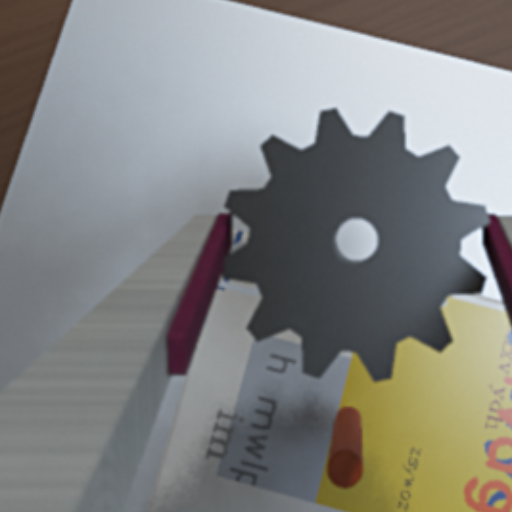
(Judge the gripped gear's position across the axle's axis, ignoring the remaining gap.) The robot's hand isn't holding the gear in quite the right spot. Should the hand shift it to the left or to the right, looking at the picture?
It should shift it to the left.
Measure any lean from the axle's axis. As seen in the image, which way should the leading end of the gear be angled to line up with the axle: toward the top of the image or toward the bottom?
bottom
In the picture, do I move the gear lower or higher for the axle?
Move it lower in the picture.
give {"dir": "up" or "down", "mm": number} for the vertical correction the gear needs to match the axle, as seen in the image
{"dir": "down", "mm": 36}
